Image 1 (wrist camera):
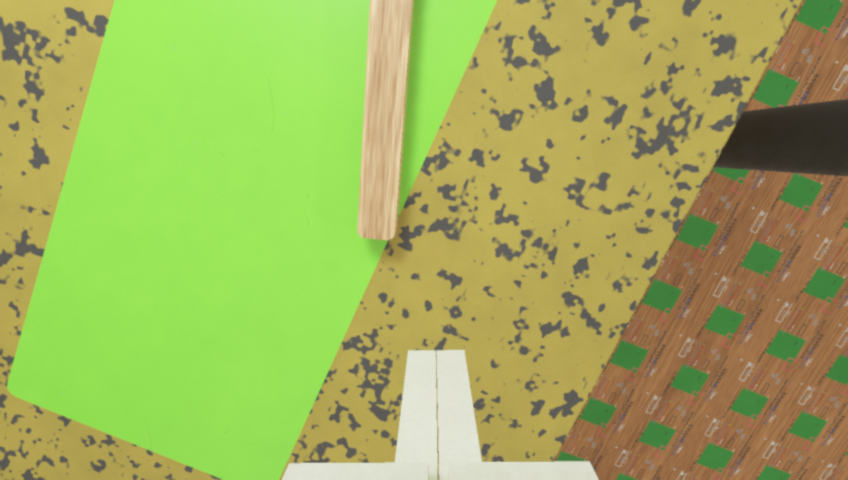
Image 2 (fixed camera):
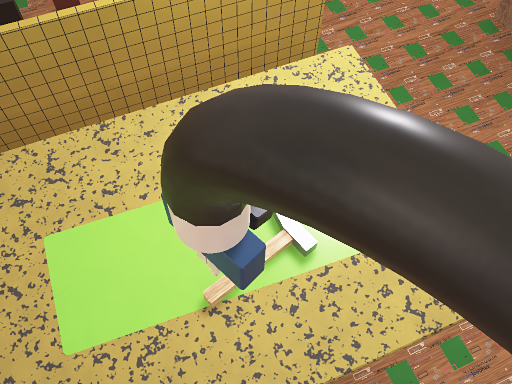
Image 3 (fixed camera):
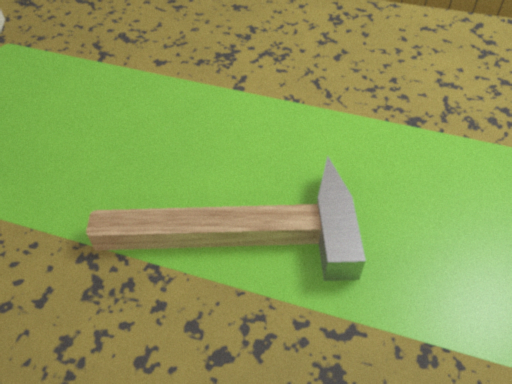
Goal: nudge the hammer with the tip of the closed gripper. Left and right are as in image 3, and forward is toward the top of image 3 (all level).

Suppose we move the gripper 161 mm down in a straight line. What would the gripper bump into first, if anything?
Nothing
